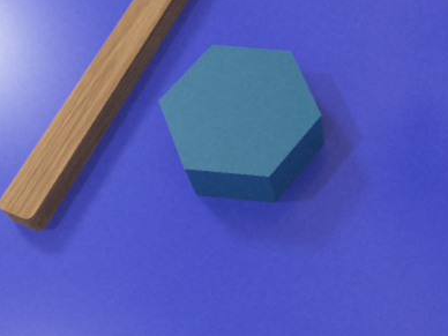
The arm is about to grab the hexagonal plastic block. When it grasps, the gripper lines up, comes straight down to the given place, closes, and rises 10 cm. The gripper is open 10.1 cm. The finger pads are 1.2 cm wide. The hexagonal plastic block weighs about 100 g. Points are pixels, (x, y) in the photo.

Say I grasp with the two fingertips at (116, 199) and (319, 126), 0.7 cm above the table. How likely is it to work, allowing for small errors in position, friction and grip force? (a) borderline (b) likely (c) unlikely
a
